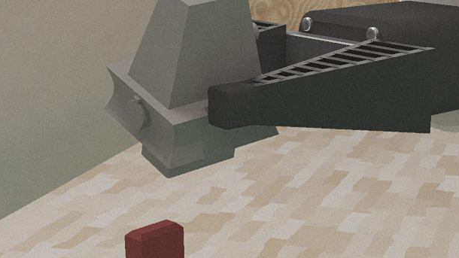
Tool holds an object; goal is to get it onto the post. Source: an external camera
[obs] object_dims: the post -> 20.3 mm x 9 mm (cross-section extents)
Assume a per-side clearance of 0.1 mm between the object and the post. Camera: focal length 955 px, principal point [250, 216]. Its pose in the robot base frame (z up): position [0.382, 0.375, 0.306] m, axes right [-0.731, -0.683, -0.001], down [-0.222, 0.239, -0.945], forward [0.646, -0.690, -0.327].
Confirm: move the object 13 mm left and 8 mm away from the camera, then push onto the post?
No. Swing the object's upper end 5.7° left and 19.1° away from the camera, pivoting on its lower end. Twist it 8.2° counterclockwise, as seen from its upper end. Then make that move, and push it straight on.

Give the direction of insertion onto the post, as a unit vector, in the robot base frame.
[0.00, 0.00, -1.00]

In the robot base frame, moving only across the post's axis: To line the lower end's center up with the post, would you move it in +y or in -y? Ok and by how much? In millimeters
+y, 4 mm

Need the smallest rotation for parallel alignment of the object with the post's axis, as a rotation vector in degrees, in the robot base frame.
[8, 18, 0]

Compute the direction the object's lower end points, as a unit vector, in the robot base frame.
[0.31, -0.14, -0.94]

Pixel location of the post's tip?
[154, 226]

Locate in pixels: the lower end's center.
[188, 155]

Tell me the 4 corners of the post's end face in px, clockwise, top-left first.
[131, 230], [166, 219], [176, 222], [141, 234]

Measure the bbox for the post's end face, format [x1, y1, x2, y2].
[131, 219, 176, 234]

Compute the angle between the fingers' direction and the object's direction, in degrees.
95.6°

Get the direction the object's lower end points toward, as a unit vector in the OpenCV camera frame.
[-0.13, 0.79, 0.60]

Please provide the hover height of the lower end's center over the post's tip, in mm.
28 mm

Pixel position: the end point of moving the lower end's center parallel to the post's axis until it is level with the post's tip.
[189, 233]

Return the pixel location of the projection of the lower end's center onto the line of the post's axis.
[151, 150]
